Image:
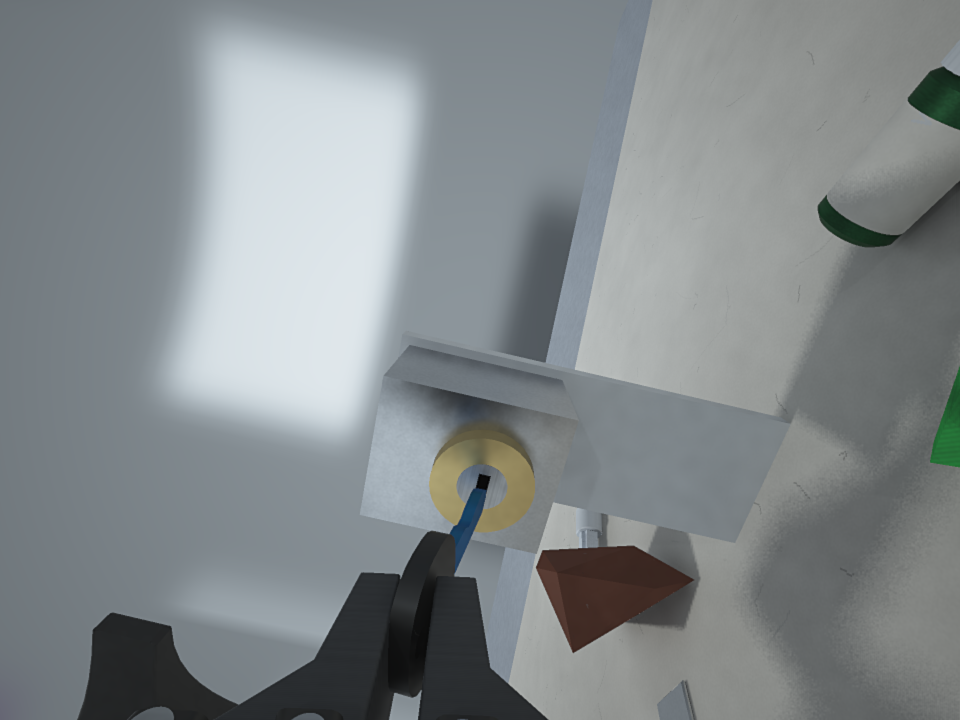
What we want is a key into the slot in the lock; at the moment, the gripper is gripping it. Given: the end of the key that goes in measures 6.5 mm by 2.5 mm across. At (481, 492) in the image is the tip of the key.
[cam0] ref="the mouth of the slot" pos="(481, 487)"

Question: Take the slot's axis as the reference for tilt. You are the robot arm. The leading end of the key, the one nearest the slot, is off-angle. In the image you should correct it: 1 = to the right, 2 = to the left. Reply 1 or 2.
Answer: 2
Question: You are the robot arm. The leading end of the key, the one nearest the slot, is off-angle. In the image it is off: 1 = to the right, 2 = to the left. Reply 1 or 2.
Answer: 1
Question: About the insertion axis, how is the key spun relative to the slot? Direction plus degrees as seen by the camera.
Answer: CCW 9.5°
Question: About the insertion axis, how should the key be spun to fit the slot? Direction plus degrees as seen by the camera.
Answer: CW 9.5°
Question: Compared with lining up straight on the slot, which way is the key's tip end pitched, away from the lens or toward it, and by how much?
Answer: Away from the lens, 2.6°
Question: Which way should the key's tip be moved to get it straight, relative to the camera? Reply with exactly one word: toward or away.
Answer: toward
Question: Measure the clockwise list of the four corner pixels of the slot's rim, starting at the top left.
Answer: (479, 473), (490, 476), (484, 500), (472, 497)
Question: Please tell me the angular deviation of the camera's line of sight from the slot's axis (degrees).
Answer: 31.8°
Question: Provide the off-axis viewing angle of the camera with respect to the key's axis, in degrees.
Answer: 31.8°
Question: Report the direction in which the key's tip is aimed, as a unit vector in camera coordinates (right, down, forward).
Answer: [0.23, -0.22, 0.95]
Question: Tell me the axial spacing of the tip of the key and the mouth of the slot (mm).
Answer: 2 mm
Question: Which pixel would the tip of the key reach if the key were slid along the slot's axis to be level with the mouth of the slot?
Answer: (481, 487)
